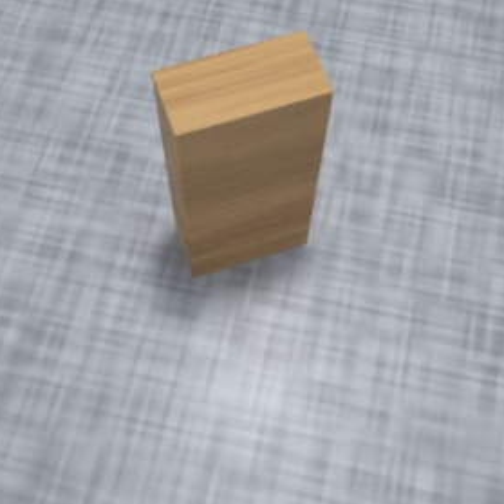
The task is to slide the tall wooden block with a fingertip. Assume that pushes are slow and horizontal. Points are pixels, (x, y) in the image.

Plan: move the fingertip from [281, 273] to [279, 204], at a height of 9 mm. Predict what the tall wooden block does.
It slides, and turns counterclockwise by about 20° (seen from above).
